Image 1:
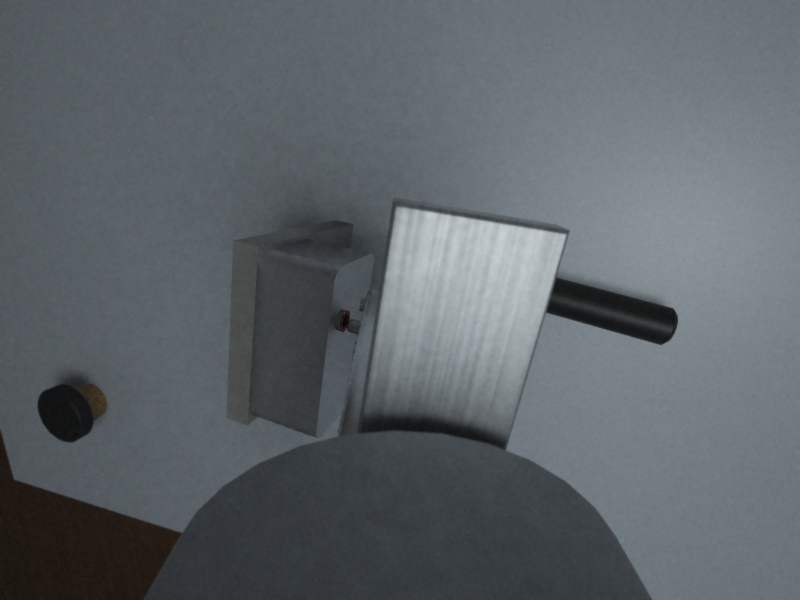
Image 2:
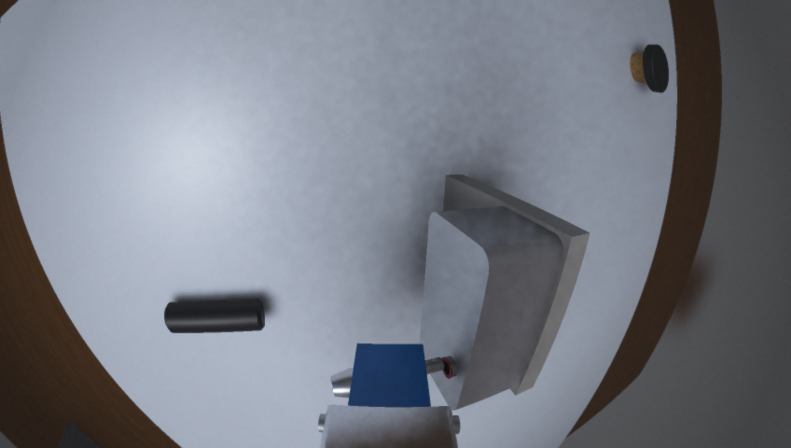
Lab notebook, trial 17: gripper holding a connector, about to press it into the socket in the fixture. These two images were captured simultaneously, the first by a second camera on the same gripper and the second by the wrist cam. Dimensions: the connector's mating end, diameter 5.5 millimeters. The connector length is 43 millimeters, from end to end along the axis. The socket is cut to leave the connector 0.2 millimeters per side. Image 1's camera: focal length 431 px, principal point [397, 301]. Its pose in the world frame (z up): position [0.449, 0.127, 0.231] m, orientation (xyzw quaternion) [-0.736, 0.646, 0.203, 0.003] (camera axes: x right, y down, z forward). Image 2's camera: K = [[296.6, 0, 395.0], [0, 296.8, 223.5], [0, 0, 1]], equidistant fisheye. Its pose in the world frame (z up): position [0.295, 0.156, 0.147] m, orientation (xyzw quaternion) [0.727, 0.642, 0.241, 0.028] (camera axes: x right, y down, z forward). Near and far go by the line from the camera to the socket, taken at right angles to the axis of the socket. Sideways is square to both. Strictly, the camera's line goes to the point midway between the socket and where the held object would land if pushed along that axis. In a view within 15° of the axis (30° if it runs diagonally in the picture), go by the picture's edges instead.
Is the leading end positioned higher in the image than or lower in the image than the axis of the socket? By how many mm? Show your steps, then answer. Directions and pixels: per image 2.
Leading end at [442, 363], socket at [446, 367]
Gap along the axis ≈ 1.1 mm
Pushed straight in, it lands at [445, 362]
Its miss has a component of 5.6 px up in the image
Scale that way ≈ 2.48 px/mm
Offset = 5.6 / 2.48 = 2.3 mm
Answer: Higher, 2.3 mm
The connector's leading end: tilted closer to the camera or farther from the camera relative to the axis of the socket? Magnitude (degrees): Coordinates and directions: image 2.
Farther, 1 degree
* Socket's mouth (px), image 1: [345, 321]
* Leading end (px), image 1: [348, 324]
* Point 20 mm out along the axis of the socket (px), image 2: [397, 381]
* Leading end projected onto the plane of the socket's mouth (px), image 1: [346, 324]
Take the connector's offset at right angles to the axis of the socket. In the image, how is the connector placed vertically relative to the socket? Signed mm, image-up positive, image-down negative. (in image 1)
-1.0 mm
